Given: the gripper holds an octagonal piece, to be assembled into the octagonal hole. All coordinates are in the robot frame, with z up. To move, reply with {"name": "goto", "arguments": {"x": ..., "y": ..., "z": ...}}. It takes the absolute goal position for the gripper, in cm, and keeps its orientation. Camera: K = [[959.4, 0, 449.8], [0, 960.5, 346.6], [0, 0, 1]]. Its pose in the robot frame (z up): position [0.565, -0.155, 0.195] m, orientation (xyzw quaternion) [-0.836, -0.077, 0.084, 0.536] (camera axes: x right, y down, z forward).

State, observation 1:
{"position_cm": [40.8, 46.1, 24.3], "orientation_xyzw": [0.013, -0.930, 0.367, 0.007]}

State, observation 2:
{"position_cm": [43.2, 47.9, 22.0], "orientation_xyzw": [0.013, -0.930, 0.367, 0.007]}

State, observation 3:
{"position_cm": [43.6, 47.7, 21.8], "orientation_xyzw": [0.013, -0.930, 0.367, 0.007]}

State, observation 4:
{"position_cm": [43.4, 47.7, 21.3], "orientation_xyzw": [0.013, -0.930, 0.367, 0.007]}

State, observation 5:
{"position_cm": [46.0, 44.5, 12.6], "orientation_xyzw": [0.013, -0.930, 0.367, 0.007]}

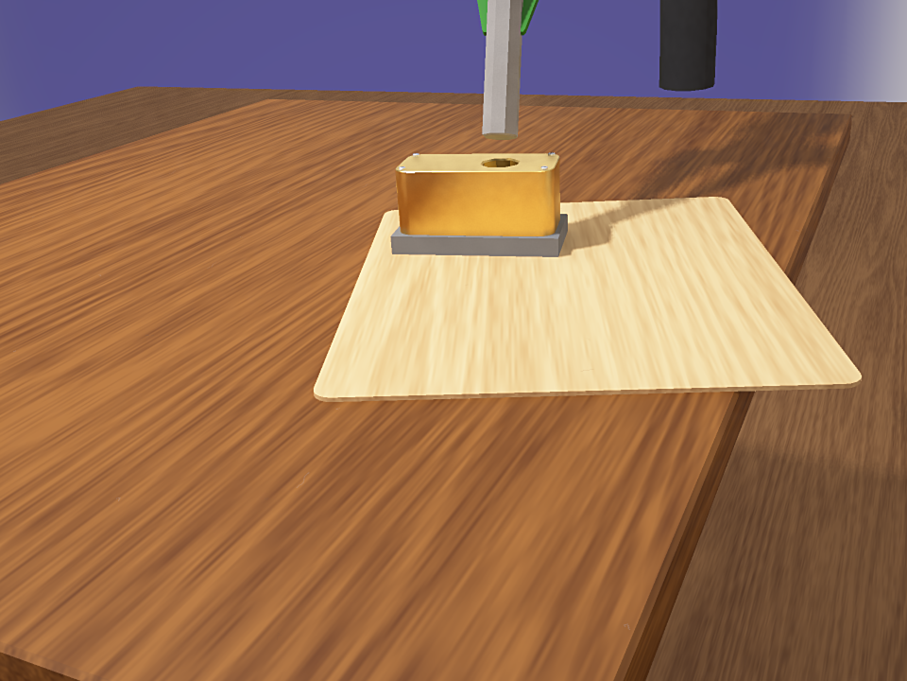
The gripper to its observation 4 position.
{"name": "goto", "arguments": {"x": 43.4, "y": 47.7, "z": 21.3}}
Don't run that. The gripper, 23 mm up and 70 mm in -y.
{"name": "goto", "arguments": {"x": 46.0, "y": 37.5, "z": 14.9}}
